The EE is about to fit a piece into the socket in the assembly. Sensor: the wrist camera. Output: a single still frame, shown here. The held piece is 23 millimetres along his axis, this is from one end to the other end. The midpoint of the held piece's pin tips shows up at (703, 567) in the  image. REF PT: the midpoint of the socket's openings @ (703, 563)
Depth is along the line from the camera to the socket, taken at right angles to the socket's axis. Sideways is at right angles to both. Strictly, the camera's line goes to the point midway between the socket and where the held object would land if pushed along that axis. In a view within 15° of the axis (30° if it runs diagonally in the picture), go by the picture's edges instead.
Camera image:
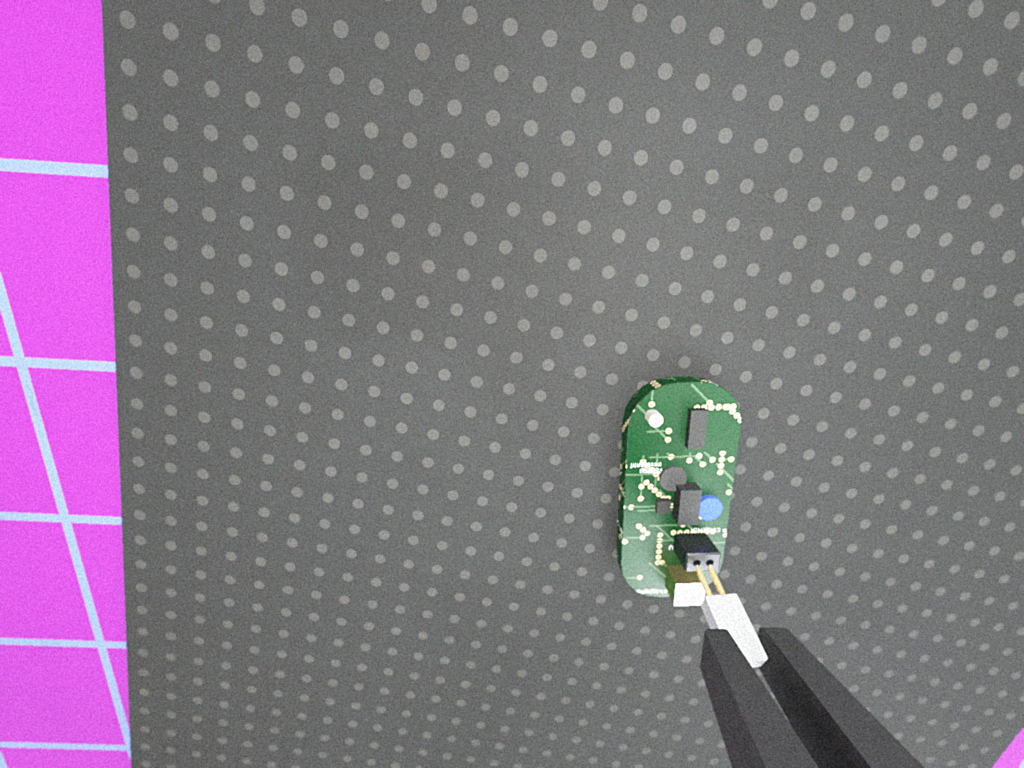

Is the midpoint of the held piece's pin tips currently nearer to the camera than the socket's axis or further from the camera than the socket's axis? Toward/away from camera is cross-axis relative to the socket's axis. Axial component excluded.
Further

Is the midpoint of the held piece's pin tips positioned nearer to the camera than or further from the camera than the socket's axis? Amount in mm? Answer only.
Further, 0.9 mm

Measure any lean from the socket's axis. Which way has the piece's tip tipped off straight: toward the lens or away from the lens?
Toward the lens, by 21°.

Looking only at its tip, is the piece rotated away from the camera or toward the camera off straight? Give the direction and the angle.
Toward the camera, 21°

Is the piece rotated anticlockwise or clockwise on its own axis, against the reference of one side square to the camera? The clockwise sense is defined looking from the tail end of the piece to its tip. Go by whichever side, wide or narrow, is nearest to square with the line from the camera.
Clockwise

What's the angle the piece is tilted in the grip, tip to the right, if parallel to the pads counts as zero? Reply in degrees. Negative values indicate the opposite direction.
-4

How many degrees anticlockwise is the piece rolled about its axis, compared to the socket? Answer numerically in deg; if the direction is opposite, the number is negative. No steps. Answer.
0
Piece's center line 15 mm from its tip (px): (730, 627)
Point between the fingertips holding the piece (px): (739, 642)
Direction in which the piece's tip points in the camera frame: [-0.08, -0.62, 0.78]

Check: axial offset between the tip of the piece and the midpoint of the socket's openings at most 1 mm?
Yes
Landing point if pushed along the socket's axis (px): (702, 566)
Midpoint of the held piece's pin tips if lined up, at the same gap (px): (704, 564)
